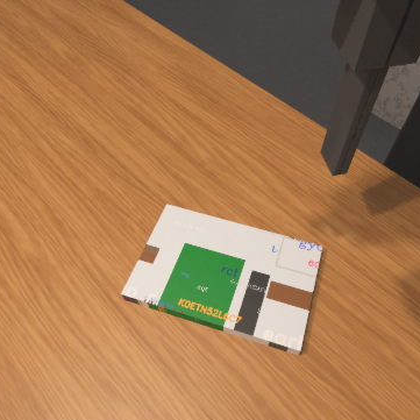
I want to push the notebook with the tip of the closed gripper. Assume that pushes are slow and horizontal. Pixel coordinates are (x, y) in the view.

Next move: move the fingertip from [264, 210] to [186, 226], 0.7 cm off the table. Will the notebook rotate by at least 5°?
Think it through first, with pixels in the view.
In the view, it goes mostly left.
The center of mass is at [225, 272].
The push's line passes above the center of mass.
Pushing left, above the center of mass, turns it counterclockwise.
Answer: Yes.
